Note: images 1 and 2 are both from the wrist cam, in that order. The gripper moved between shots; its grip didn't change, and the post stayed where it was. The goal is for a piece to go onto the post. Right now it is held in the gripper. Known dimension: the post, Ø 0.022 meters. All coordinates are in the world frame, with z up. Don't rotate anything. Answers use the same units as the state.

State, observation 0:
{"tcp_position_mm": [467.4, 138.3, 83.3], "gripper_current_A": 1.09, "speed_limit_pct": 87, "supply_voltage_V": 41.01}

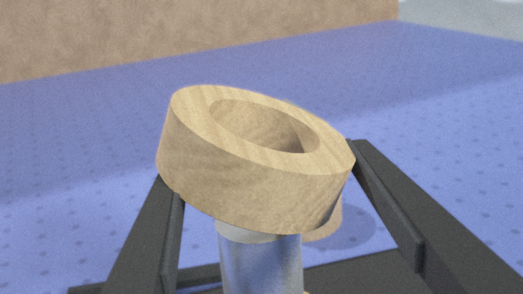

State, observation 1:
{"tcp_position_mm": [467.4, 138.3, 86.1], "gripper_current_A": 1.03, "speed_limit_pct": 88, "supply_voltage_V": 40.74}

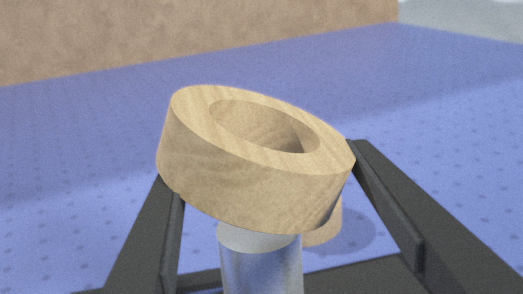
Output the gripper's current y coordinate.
138.3

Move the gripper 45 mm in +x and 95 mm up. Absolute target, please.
[512.4, 138.3, 181.1]

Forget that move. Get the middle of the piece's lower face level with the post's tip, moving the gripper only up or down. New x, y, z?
[467.4, 138.3, 69.0]
